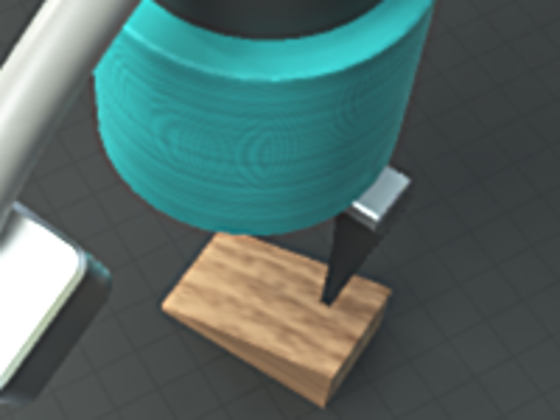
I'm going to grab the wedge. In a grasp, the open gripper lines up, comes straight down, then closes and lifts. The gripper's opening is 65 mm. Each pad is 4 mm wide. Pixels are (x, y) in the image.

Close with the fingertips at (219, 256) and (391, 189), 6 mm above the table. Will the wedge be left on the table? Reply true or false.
true
